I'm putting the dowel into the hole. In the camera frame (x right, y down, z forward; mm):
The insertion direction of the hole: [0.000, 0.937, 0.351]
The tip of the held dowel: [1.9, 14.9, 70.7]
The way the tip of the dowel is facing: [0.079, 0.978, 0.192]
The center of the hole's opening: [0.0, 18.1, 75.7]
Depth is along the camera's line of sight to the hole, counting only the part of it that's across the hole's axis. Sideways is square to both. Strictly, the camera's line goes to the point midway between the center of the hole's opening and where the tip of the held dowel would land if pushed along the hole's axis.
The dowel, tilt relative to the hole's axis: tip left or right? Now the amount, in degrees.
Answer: Right, 5 deg
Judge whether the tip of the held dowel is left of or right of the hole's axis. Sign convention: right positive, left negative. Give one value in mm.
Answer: +2.0
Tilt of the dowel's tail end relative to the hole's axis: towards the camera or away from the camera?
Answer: Away
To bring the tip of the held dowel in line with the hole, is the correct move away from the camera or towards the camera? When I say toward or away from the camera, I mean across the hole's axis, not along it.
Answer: Away
